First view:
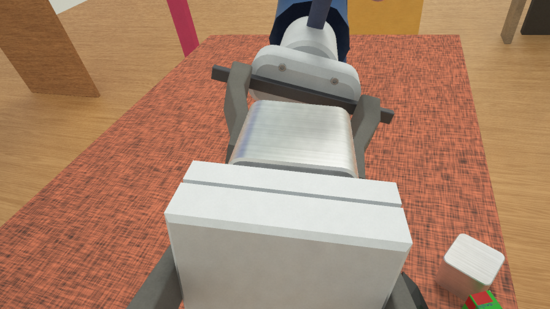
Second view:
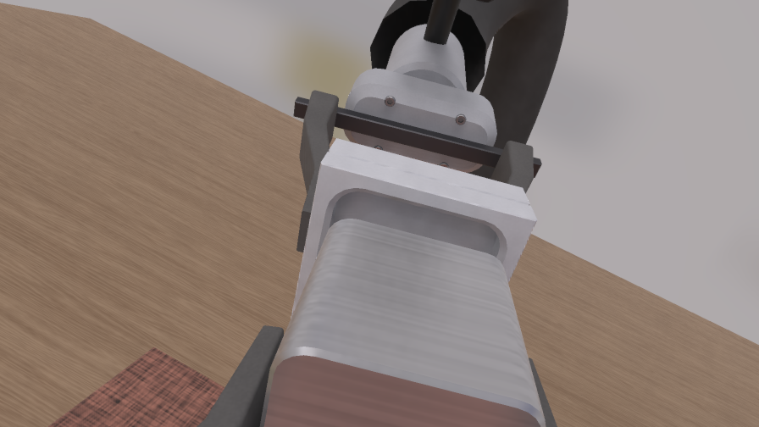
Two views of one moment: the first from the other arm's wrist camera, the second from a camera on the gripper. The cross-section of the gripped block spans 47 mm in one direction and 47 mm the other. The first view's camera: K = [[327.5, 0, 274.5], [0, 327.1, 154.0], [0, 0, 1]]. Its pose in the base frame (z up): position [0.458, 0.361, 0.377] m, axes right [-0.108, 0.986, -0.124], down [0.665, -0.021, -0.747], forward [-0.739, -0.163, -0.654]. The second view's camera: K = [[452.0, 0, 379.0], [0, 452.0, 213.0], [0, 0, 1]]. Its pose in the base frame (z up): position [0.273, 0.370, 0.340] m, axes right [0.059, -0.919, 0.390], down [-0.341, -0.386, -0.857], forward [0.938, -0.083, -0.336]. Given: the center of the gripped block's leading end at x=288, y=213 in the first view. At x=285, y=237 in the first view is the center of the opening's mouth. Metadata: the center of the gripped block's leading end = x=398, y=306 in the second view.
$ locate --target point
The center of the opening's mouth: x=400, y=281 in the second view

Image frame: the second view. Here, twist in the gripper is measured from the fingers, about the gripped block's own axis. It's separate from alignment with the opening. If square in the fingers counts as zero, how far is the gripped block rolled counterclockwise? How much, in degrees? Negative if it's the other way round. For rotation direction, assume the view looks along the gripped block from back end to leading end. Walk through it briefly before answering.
Across its leading end, its midline runs from x=318, y=285 to x=478, y=327
Square in the fingers, that would run from x=317, y=297 to x=481, y=316
So it's rolled about 10° clockwise
Answer: -10
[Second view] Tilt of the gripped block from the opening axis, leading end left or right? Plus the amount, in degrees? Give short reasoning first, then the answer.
Leading end at x=398, y=306
30 mm back along its center line: x=390, y=393
If it were straight, that would be at x=389, y=393
The difference has a component of 0.8 px right
At about 4.66 px/mm, that's 0.8 / 4.66 = 0.2 mm
Its back end leans asin(0.2 / 30) = 0° that way
Answer: 0°
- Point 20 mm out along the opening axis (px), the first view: x=290, y=199
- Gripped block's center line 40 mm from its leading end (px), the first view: x=295, y=153
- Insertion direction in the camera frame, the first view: [-0.12, 0.57, -0.81]
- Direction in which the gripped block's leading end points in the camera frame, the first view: [-0.12, 0.57, -0.81]
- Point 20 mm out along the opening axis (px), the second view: x=395, y=325
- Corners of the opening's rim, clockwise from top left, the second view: x=337, y=187, x=509, y=233, x=454, y=360, x=308, y=321
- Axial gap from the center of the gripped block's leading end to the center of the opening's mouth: 12.0 mm
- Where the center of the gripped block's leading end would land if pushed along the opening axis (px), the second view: x=401, y=281
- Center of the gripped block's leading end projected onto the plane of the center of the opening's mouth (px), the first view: x=285, y=237
